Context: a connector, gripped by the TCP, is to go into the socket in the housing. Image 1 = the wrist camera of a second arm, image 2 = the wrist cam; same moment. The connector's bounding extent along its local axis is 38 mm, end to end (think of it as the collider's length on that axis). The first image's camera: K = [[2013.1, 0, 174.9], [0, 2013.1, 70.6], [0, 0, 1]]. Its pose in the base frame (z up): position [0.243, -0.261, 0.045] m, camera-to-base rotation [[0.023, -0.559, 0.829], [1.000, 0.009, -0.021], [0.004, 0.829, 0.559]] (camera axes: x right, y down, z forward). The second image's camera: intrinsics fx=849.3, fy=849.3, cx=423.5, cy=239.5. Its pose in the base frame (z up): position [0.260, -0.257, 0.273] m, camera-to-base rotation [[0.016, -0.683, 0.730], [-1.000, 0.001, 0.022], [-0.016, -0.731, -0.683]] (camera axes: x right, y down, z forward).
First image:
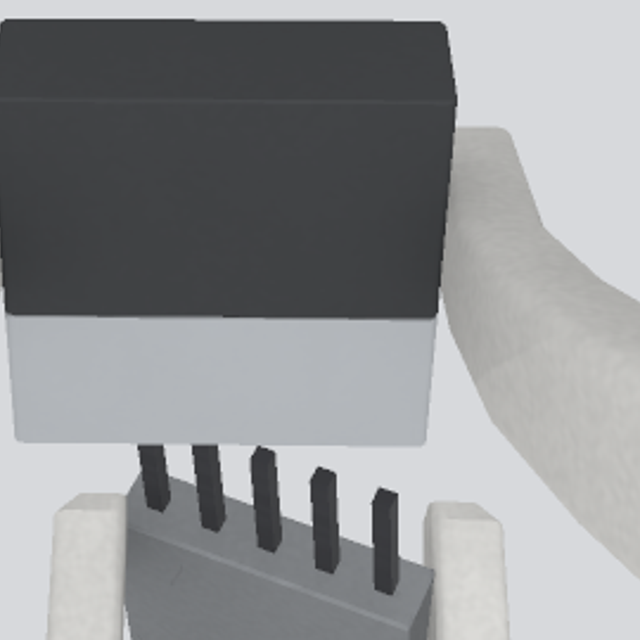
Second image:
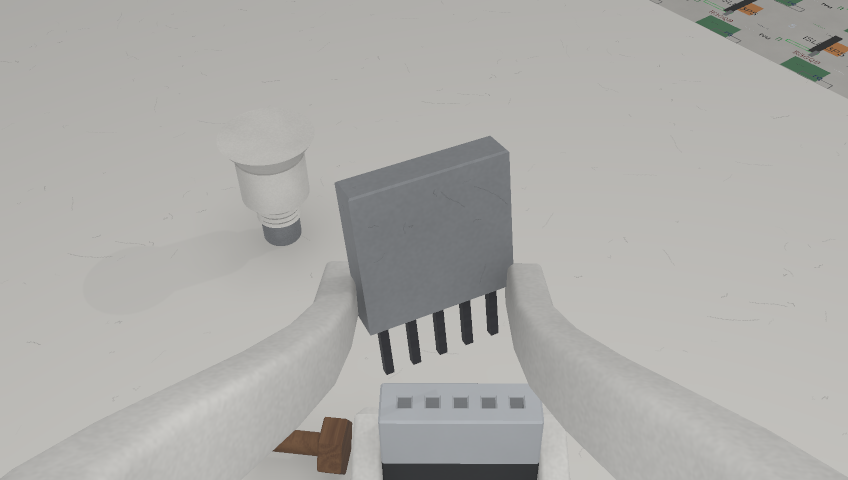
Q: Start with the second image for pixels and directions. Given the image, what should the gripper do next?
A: Swing the connector's tail end 4° right and 6° towards the camera, pivoting on its tip. Twist it 25° clockwise, as seen from its tail end. Move the connector 3 mm right and 4 mm towards the camera. Then guide it straight in.
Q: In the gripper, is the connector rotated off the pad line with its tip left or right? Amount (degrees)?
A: right, 5°
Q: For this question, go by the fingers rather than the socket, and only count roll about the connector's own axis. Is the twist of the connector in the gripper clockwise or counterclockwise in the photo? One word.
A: counterclockwise
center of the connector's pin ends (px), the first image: [262, 455]
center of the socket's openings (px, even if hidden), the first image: [220, 402]
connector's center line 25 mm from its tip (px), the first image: [278, 635]
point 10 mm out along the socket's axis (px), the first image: [219, 496]
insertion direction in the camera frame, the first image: [-0.01, -0.81, -0.59]
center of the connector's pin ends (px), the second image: [441, 351]
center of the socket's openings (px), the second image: [460, 401]
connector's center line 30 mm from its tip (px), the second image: [427, 209]
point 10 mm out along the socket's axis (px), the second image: [461, 365]
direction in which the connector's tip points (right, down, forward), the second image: [0.09, 0.81, 0.57]
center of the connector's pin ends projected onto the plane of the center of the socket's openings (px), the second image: [442, 385]
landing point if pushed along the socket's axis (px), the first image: [264, 367]
